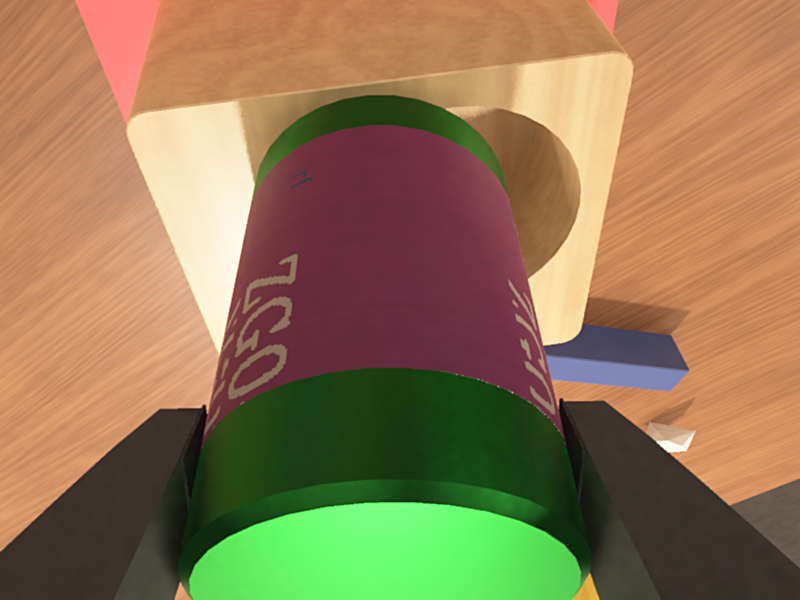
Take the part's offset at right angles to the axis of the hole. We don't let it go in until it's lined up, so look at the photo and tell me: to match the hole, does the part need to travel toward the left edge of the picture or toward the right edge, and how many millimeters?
Toward the right edge, 17.2 mm

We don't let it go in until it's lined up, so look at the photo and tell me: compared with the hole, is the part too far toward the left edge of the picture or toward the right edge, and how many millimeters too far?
Toward the left edge, 17.2 mm

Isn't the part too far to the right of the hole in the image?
No

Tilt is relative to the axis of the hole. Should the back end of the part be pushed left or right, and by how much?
Right, 5.4°

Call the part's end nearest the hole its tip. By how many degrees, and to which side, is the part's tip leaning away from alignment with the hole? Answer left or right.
5.4 degrees, right

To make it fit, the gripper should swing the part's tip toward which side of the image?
Left

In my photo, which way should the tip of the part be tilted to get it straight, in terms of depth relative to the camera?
Toward the camera

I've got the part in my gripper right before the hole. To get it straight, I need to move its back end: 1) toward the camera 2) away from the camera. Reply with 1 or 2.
2

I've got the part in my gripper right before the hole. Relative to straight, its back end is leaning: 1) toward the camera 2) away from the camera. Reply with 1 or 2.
1

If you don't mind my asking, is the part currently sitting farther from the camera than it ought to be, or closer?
closer
